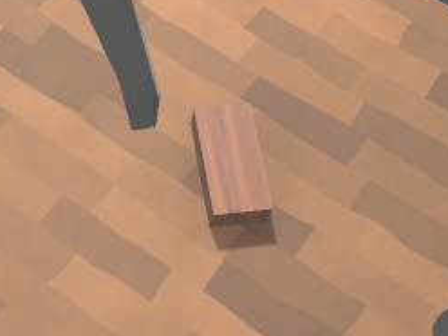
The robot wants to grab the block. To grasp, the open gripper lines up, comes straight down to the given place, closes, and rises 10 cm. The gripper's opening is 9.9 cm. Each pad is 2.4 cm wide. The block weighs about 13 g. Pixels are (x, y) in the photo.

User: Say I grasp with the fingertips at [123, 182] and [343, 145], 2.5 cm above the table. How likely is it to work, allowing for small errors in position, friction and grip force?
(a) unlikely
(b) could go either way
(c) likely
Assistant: a
